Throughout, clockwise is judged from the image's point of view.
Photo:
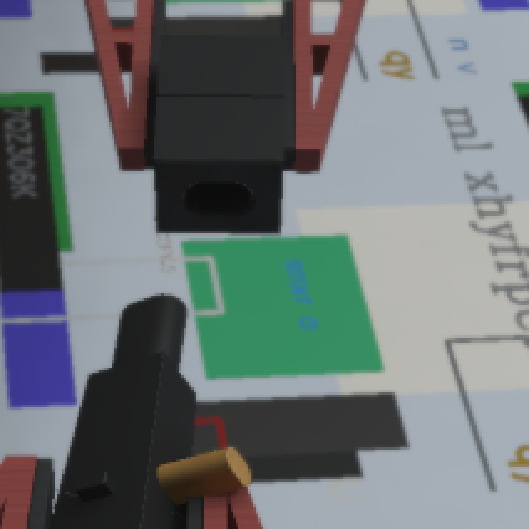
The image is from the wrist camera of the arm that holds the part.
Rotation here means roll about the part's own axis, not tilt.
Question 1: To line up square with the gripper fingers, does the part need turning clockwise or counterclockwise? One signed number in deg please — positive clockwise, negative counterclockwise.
28
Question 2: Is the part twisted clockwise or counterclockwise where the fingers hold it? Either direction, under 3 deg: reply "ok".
Counterclockwise
